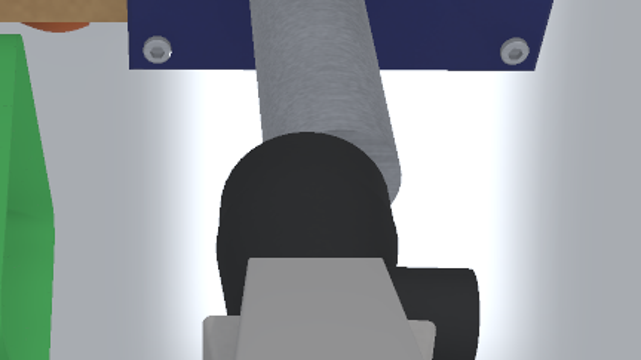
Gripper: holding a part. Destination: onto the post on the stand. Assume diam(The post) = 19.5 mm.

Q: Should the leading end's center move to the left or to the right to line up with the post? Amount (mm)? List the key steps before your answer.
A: Leading end at [304, 208], post at [334, 183]
Gap along the axis ≈ 5.4 mm
Pushed straight on, it lands at [301, 184]
Its miss has a component of 32.6 px to the left
Scale that way ≈ 6.95 px/mm
Offset = 32.6 / 6.95 = 4.7 mm
So: right, 4.7 mm
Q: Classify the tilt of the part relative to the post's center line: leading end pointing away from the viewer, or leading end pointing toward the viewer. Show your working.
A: Leading end at [304, 208]
10 mm back along its center line: [306, 243]
If it were straight, that would be at [310, 257]
The difference has a component of 13.1 px toward the viewer
At about 5.34 px/mm, that's 13.1 / 5.34 = 2.5 mm
Its back end leans asin(2.5 / 10) = 14° that way, so its leading end points away from the viewer
So: away
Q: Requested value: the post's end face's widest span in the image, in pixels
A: 135 px
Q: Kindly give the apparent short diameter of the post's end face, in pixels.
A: 101 px
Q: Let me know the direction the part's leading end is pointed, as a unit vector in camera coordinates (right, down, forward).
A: [0.04, -0.55, 0.84]
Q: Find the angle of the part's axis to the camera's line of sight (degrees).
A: 28°
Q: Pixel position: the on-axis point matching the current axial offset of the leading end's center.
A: [338, 208]
